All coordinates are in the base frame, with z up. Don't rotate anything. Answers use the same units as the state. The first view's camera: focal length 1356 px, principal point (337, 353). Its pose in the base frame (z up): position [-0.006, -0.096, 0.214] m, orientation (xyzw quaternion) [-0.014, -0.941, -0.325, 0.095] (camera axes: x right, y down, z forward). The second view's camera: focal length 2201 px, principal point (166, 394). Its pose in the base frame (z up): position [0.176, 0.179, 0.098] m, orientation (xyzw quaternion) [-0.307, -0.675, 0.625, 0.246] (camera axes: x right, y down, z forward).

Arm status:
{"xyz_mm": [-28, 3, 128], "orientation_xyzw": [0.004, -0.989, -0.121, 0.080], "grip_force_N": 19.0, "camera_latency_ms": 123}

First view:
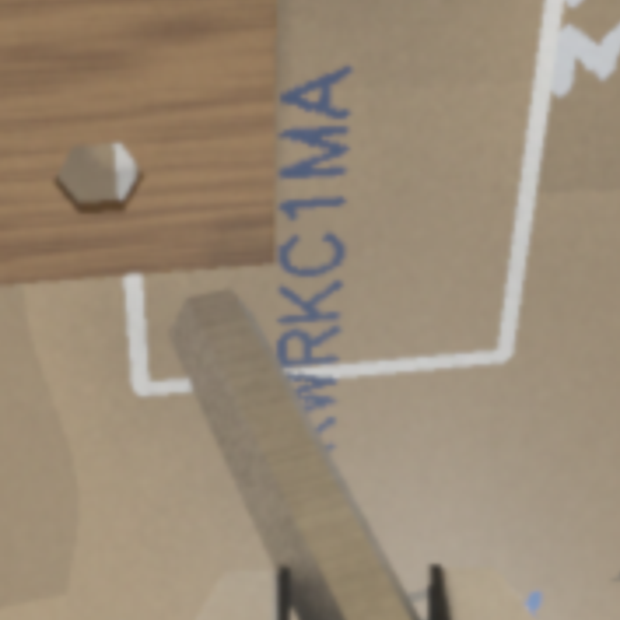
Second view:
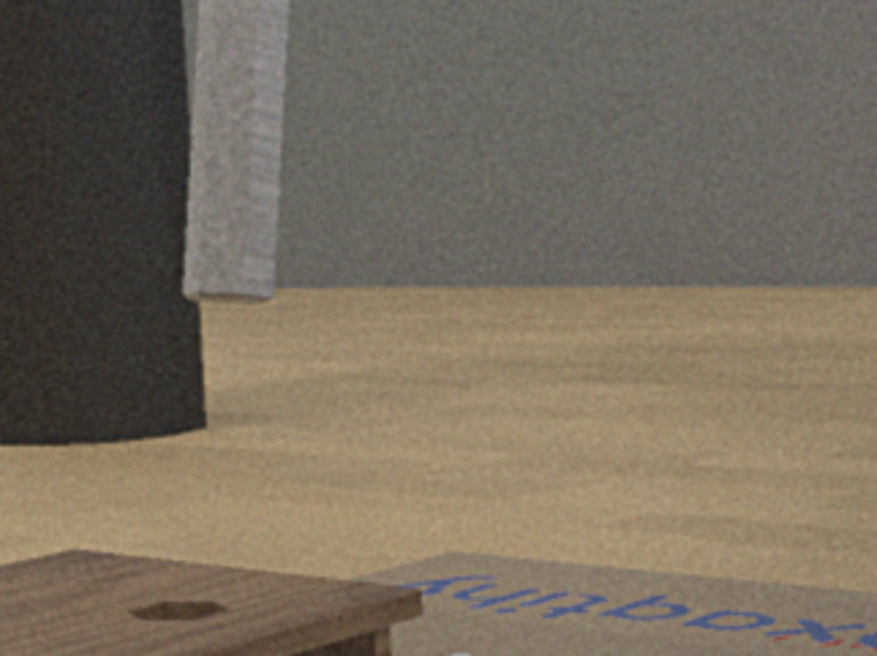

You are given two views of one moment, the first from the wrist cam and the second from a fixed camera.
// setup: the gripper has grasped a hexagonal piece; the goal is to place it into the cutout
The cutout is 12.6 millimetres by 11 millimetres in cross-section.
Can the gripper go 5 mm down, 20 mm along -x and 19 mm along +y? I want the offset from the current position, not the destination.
[-20, 19, -5]
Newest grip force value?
19.0 N
